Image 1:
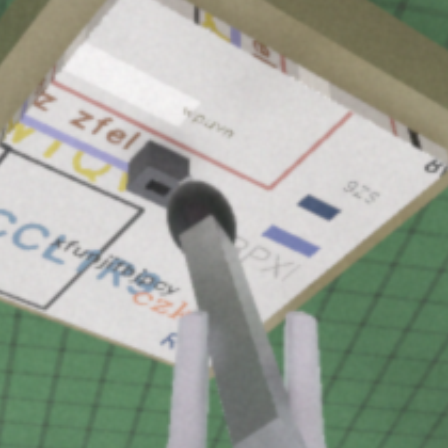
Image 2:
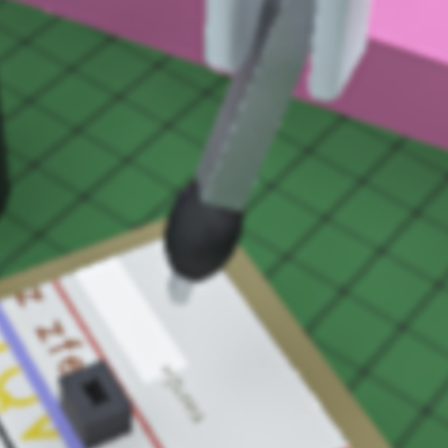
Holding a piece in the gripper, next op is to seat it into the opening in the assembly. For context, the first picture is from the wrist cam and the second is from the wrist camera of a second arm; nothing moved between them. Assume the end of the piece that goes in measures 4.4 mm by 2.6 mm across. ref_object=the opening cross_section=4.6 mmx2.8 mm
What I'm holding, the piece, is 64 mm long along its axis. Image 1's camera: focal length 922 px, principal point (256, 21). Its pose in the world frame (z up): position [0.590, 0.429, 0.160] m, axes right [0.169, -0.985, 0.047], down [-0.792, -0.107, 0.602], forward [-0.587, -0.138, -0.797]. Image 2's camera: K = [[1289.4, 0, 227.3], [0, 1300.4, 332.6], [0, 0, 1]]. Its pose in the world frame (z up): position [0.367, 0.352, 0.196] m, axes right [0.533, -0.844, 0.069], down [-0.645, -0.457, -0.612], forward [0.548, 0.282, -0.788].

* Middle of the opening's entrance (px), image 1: (157, 188)
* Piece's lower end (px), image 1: (190, 185)
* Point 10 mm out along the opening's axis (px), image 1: (155, 228)
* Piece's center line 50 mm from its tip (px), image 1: (246, 369)
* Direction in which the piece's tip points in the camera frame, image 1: [-0.21, -0.29, 0.93]
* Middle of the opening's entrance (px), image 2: (95, 391)
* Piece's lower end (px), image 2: (175, 297)
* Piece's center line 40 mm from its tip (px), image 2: (272, 61)
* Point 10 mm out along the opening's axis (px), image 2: (94, 351)
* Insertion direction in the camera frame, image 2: [-0.07, 0.61, 0.79]
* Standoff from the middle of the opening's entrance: 1.16 cm
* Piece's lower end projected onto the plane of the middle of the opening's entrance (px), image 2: (172, 345)
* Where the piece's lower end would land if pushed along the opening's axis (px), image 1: (191, 138)

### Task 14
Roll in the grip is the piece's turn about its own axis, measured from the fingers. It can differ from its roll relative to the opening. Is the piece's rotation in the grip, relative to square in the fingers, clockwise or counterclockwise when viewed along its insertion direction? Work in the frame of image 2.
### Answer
Counterclockwise

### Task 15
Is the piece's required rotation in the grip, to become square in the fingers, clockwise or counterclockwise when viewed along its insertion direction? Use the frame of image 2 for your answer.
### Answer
Clockwise

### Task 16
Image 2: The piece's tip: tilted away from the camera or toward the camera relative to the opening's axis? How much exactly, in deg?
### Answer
Toward, 14 deg

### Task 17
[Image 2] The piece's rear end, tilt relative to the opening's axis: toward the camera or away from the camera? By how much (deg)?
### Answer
Away, 14 deg

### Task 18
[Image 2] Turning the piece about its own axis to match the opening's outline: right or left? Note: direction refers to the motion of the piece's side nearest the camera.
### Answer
Right

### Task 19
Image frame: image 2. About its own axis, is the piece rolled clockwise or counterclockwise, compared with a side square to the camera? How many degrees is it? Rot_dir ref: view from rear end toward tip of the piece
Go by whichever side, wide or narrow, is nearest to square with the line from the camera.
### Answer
Unclear from this view: somewhere between 1 deg clockwise and 36 deg counterclockwise. I'd look again from closer, or from another side.

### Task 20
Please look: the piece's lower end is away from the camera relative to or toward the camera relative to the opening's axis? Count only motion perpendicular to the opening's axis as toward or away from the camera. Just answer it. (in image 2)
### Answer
Away

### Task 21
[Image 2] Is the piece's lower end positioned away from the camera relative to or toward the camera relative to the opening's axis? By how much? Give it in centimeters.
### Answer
Away, 0.89 cm

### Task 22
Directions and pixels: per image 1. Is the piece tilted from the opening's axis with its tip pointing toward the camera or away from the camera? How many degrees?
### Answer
Away, 20 deg

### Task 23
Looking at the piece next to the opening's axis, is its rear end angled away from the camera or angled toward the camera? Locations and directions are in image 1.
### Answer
Toward

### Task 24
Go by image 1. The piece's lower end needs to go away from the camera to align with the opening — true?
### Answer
Yes

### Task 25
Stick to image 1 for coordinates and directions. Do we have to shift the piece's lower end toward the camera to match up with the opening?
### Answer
No
